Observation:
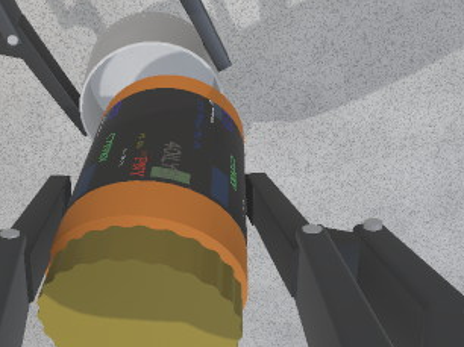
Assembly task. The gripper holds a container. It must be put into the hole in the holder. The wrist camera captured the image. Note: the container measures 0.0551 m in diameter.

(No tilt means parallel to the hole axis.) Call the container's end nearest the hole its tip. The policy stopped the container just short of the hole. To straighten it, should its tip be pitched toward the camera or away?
Its tip should be pitched away from the camera.
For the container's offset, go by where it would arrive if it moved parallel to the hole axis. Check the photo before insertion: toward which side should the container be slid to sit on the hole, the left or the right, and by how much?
The left, 7.5 mm
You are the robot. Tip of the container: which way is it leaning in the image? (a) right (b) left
a
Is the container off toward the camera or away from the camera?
toward the camera
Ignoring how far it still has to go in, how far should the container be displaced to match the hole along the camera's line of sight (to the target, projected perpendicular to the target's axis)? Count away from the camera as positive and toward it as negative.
+2.0 mm
